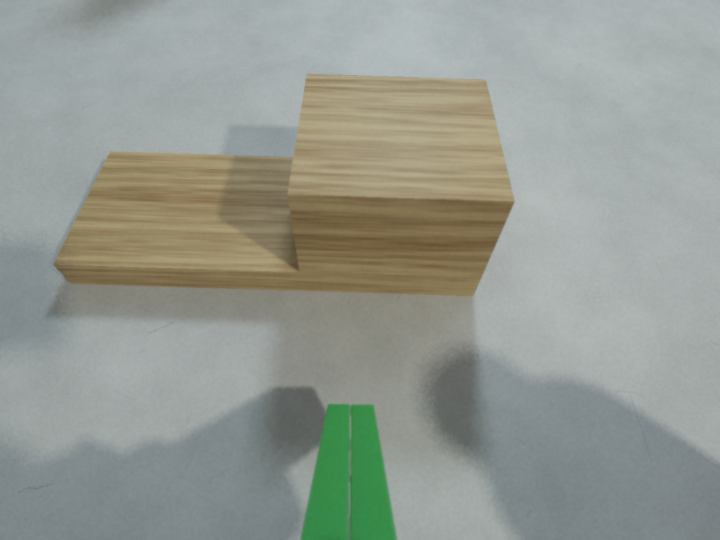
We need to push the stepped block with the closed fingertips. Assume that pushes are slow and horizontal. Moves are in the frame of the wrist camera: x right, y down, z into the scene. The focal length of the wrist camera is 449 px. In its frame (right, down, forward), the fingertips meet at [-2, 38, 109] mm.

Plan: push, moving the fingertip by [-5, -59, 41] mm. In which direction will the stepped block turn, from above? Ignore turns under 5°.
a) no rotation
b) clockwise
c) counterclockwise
a
